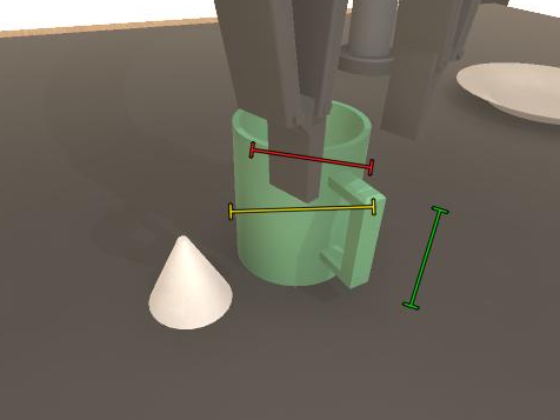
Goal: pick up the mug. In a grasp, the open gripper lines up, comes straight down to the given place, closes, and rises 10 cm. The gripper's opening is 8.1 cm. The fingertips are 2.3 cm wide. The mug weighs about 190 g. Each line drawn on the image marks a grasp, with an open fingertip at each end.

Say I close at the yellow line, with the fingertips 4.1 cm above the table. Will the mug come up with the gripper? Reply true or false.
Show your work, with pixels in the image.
Open fingertips: [230, 211] and [373, 206]
Way in: clear.
The fingers overlap it by 4.5 cm from their tips.
Width at the pads: 7.0 cm
Once gripped, the pads press on it about 10° from head-on.
Weight: about 190 g
Center of mass: [301, 204], 1.2 cm horizontally from the middle of where it's gripped
The pads can hold that.
Answer: true
